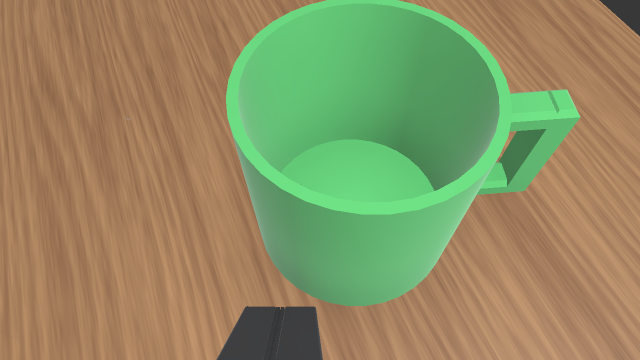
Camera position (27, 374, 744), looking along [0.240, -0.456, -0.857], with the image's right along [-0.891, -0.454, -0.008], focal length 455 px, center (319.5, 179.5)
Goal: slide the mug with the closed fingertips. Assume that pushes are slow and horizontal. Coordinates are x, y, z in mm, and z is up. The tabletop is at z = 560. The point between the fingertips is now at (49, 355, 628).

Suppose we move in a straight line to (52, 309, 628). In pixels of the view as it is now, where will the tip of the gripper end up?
(347, 183)

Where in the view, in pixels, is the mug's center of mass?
(372, 172)

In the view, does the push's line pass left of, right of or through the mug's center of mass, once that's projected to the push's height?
Through it

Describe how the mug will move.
It slides along with almost no turn.

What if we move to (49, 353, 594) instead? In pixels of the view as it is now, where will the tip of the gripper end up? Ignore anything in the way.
(291, 348)

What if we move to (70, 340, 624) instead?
(242, 247)
